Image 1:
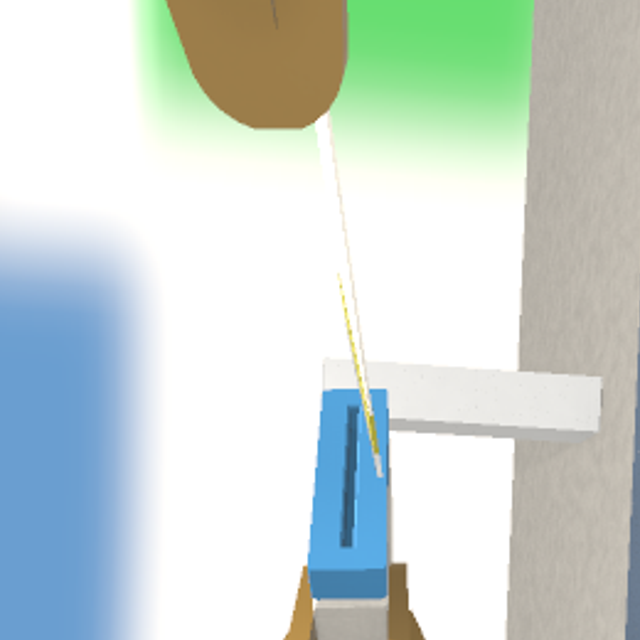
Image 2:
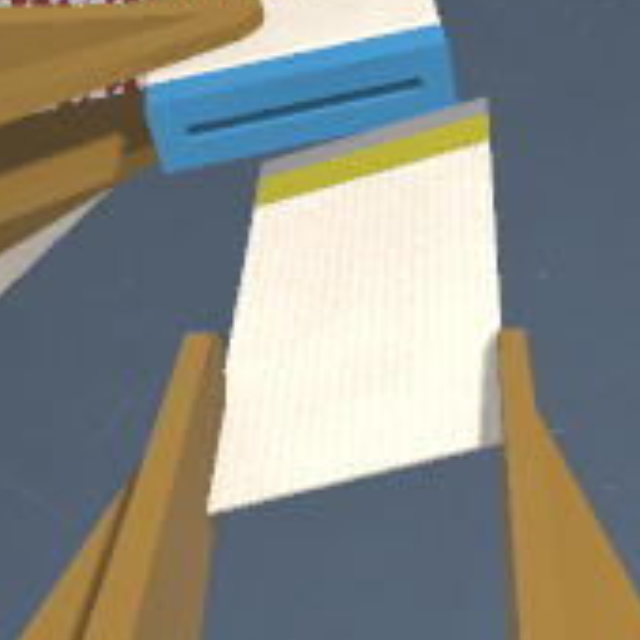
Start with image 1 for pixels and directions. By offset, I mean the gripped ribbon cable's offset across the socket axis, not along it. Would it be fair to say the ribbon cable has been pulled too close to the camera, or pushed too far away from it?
pushed
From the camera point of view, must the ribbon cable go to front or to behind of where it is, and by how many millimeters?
To front, 7.2 mm
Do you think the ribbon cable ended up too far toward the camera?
No
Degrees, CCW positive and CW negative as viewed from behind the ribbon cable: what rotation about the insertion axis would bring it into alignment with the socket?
-9°
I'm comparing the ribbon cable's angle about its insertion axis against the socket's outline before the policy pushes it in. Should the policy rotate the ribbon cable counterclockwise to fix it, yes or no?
No.
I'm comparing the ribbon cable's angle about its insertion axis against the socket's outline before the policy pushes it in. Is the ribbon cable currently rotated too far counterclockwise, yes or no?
Yes.
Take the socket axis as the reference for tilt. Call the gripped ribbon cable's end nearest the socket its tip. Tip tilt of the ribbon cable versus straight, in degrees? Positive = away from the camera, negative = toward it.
+7°
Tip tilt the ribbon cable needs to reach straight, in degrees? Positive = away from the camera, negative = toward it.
-7°
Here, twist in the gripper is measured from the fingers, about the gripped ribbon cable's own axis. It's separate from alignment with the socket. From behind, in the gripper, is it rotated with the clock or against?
against
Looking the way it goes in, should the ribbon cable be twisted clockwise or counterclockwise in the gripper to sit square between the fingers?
It should be twisted clockwise in the gripper.
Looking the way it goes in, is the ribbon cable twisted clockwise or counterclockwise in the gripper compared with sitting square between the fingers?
It's twisted counterclockwise in the gripper.
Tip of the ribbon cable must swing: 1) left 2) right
1
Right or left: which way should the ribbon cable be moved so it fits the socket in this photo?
left
